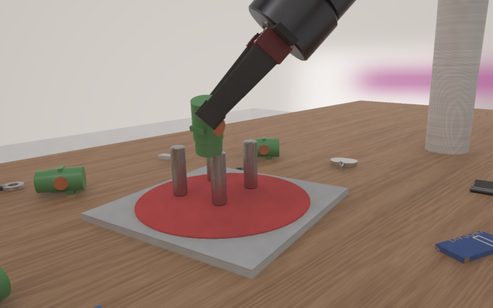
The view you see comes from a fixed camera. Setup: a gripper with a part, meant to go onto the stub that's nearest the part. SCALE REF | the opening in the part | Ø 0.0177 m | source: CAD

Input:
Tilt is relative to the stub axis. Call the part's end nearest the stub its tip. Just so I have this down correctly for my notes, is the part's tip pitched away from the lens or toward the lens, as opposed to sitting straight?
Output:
Away
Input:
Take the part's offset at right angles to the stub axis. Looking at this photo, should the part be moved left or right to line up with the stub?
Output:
It should be moved right.
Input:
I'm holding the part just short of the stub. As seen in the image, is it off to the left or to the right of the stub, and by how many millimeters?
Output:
To the left, 8.7 mm
